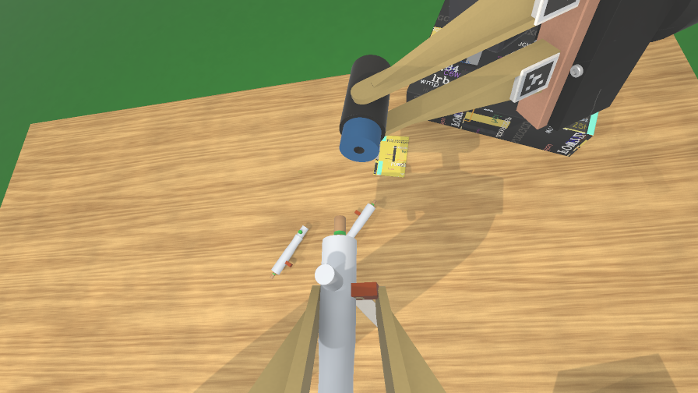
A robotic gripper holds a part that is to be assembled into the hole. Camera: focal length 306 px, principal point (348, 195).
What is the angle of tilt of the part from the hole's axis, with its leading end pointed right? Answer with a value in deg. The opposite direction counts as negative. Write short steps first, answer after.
Leading end at (340, 217)
30 mm back along its center line: (337, 320)
If it were straight, that would be at (322, 319)
The difference has a component of 15.4 px right
At about 3.78 px/mm, that's 15.4 / 3.78 = 4.1 mm
Its rear end leans asin(4.1 / 30) = 8° that way, so its leading end points left
So: -8
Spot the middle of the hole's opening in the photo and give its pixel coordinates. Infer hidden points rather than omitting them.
(359, 150)
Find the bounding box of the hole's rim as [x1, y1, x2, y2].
[353, 146, 364, 153]
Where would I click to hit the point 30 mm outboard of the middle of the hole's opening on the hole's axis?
(346, 227)
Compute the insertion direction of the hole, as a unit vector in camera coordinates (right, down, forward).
[0.15, -0.86, 0.49]
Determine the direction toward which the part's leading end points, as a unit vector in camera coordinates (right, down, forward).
[0.01, -0.87, 0.49]
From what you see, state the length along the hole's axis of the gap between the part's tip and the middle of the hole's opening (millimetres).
27.0
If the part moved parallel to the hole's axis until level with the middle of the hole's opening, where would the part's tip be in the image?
(352, 149)
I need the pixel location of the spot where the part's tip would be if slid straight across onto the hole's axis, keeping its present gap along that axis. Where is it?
(347, 218)
